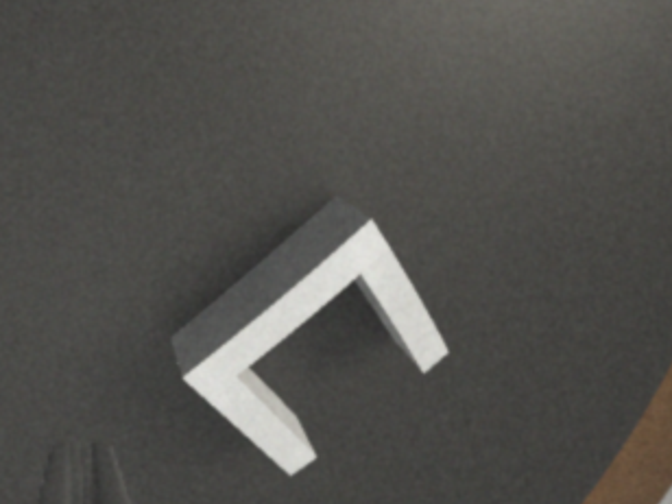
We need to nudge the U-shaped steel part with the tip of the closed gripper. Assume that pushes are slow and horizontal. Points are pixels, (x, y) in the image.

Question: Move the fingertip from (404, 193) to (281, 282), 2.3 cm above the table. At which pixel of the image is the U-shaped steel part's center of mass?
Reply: (306, 333)

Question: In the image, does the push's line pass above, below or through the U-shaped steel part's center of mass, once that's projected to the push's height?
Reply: Above it

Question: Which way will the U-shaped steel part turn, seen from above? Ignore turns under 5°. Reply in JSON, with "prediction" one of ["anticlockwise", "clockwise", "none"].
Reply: {"prediction": "anticlockwise"}
